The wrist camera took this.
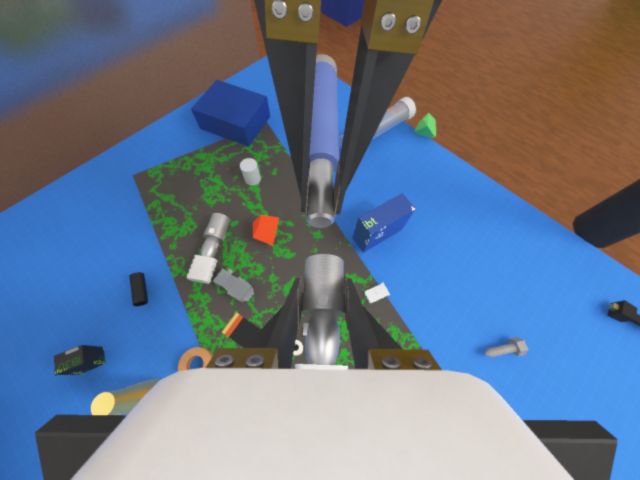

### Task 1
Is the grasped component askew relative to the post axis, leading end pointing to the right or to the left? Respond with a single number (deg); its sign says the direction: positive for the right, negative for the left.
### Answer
1.5
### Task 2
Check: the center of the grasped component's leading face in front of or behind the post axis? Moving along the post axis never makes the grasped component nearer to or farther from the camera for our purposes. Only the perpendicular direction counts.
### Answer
Behind
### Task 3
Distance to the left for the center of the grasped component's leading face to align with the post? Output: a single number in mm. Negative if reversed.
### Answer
2.5
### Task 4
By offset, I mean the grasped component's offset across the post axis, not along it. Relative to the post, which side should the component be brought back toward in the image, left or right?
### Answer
Left
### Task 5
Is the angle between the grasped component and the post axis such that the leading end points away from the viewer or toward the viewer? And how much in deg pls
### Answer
0.0 deg
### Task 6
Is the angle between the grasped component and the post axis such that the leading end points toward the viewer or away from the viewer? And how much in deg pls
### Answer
0.0 deg
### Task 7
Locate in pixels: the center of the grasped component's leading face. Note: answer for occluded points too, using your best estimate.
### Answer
(324, 261)
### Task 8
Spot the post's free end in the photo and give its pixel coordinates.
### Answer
(320, 222)
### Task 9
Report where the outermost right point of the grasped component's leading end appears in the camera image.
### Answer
(343, 262)
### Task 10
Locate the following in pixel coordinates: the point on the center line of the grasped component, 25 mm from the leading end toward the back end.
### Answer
(323, 301)
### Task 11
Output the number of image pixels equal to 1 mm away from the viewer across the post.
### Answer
0.9
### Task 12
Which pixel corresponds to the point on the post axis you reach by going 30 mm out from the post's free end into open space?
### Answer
(320, 271)
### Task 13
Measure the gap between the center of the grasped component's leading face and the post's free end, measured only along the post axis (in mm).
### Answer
14.8
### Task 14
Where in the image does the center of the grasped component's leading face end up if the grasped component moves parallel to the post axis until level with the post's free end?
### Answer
(324, 240)
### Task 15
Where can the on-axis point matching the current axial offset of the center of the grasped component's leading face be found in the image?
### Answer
(320, 245)
